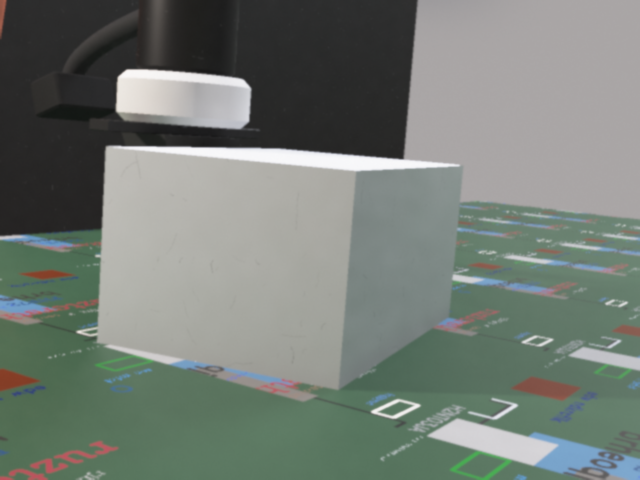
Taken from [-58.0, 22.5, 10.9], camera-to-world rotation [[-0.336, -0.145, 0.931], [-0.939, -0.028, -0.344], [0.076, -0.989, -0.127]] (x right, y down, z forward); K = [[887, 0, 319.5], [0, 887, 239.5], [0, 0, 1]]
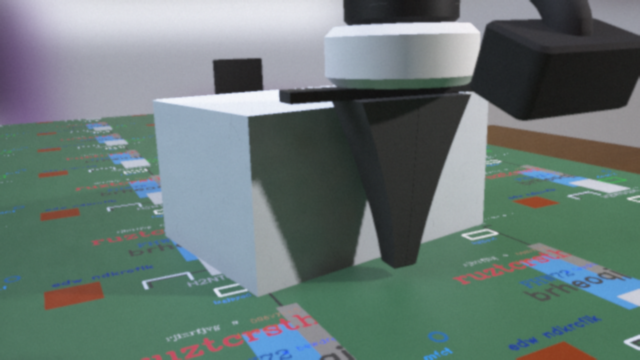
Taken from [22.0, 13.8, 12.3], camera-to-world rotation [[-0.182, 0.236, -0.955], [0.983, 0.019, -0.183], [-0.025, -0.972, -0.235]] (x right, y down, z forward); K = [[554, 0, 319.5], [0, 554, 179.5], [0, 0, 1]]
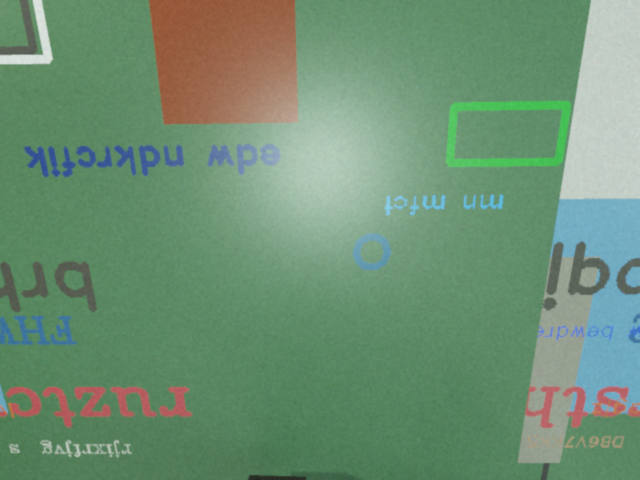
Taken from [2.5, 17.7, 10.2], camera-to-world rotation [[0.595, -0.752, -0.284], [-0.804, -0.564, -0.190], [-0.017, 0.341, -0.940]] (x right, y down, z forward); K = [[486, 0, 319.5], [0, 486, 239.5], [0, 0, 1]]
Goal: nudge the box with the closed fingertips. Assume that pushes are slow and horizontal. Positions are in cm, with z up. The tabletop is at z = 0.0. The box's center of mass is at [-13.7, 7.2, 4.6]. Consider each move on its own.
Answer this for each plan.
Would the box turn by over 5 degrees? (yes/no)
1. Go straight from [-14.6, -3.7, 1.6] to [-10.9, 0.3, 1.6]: yes
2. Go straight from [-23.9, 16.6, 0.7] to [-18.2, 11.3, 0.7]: no
